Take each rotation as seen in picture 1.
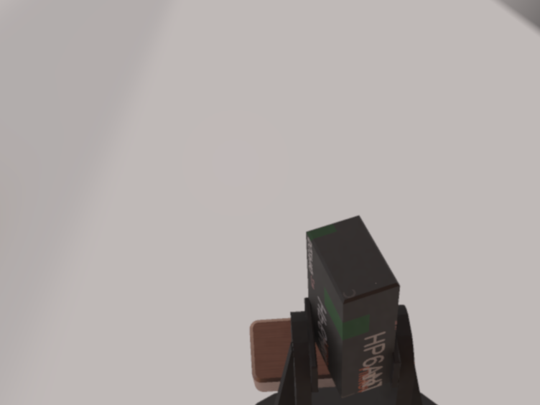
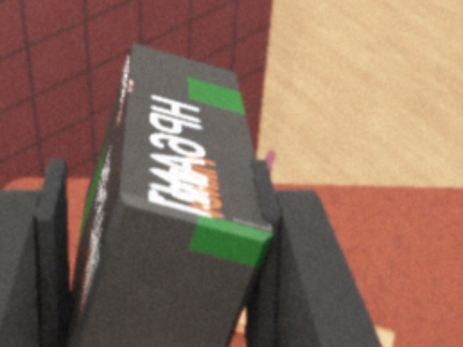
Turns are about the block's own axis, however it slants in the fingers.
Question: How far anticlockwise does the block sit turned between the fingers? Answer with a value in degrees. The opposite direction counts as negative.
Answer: 17
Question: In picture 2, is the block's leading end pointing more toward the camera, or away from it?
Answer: away
